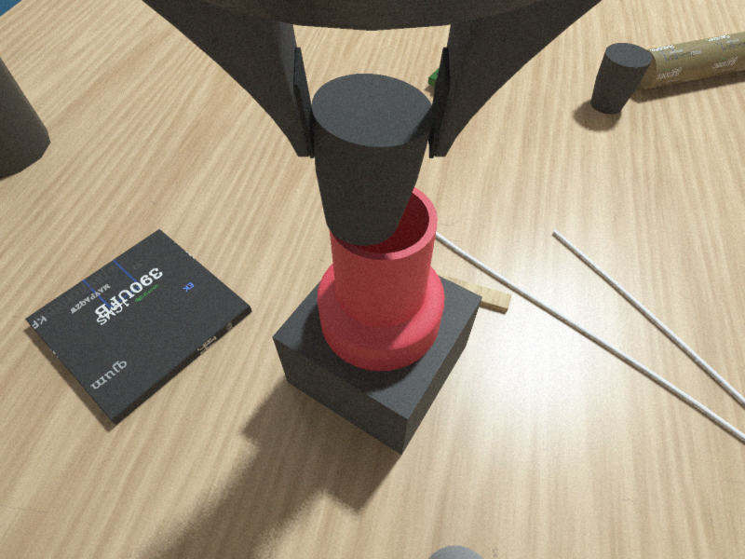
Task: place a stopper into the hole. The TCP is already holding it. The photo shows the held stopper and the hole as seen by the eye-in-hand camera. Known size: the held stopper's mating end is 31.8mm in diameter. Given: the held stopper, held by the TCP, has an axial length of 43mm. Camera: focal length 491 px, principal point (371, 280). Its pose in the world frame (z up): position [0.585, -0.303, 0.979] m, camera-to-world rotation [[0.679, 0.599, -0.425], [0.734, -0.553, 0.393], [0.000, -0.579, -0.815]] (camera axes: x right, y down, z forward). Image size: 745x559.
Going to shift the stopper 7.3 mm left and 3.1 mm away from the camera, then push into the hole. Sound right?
Not yet. That move goes the wrong way. Swing the stopper's rear end 5° left, pivoting on its bottom. Shift the stopper 7.3 mm right and 3.1 mm away from the camera. Then push it straight in.

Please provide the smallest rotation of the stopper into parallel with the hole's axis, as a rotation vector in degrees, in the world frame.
[5, -2, 0]

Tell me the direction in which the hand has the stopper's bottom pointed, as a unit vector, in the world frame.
[-0.04, -0.08, -1.00]

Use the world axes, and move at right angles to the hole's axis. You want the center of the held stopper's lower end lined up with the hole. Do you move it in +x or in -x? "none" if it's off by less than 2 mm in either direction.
+x

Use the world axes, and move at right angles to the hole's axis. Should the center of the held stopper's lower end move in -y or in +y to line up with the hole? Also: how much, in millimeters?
+y, 7.5 mm
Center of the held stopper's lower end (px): (361, 217)
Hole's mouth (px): (382, 217)
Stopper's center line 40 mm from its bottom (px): (372, 117)
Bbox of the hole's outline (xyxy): [336, 184, 429, 253]
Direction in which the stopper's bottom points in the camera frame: [-0.09, 0.60, 0.80]
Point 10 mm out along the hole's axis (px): (383, 196)
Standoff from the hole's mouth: 3.0 mm
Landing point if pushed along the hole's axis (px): (362, 223)
